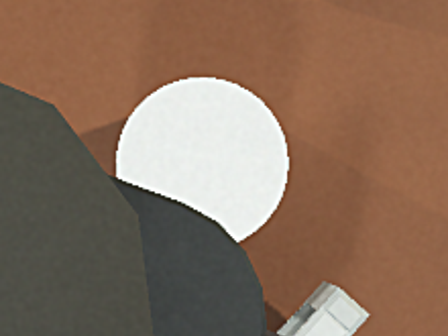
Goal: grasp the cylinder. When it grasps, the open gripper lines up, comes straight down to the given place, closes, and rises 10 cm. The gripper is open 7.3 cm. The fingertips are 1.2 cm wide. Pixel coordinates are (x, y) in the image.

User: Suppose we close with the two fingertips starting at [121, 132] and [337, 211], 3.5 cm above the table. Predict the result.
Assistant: It's held firmly, and lifts cleanly.
